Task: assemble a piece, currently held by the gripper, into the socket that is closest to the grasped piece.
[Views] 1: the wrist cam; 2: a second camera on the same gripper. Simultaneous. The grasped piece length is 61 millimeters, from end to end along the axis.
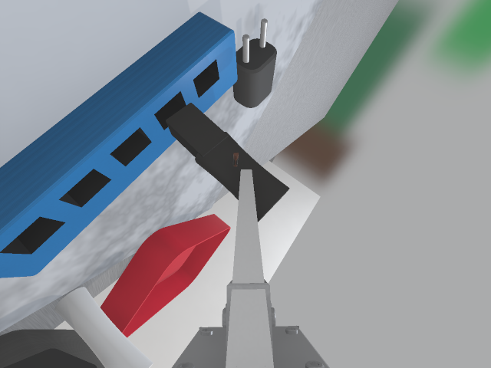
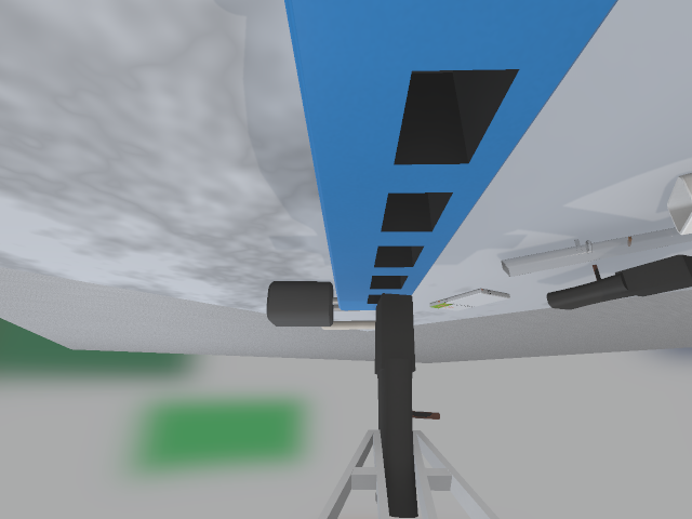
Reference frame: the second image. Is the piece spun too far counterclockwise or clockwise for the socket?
Clockwise
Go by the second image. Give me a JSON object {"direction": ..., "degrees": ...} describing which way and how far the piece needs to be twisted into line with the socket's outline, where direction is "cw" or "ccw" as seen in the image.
{"direction": "ccw", "degrees": 4}
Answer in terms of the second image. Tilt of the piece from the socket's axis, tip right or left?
right
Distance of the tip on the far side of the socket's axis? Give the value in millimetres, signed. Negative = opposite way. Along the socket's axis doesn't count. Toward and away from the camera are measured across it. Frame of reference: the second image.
-0.7
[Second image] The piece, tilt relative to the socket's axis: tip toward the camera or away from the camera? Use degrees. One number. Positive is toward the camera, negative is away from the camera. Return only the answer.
-6
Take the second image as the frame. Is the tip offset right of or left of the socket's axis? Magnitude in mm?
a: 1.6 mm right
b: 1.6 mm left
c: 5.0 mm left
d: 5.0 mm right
a
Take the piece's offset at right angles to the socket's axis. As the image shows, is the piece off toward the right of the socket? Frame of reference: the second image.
Yes
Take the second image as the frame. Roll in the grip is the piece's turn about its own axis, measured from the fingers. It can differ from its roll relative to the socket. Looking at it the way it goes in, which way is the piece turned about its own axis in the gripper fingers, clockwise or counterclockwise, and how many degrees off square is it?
4° clockwise
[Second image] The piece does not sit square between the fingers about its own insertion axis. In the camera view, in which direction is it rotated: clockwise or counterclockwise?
Clockwise
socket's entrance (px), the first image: (172, 111)
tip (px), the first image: (180, 118)
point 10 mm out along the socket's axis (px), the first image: (186, 121)
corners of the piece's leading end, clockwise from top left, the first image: (165, 120), (190, 102), (193, 116), (171, 133)
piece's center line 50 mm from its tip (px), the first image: (255, 188)
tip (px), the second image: (393, 300)
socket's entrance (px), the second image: (387, 282)
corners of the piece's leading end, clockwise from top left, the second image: (382, 293), (411, 295), (402, 307), (376, 306)
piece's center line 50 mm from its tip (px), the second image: (394, 461)
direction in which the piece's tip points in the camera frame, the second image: [0.06, -0.89, 0.45]
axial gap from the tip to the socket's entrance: 7.2 mm
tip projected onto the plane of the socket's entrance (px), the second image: (391, 282)
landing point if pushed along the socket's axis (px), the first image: (169, 110)
